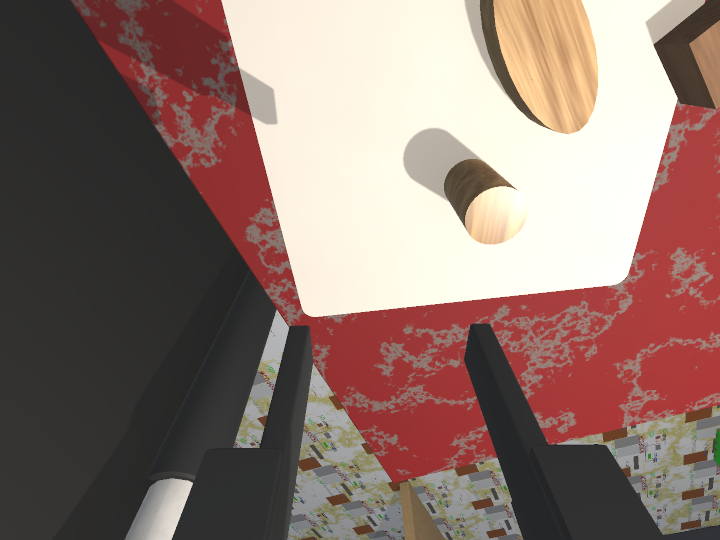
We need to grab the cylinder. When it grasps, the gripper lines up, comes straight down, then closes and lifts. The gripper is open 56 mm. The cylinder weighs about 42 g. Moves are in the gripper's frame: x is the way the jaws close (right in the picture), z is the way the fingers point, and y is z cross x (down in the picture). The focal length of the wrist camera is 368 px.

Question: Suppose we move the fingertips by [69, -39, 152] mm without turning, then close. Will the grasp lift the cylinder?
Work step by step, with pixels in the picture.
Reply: Open fingertips: [435, 140] and [520, 139]
Their height above the table: 14 mm
Way in: clear.
Between the pads: nothing. They close 7 mm to the side of it.
Answer: No.

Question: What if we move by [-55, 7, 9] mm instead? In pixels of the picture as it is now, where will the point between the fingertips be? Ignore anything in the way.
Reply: [248, 341]

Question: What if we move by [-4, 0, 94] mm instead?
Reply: [369, 232]
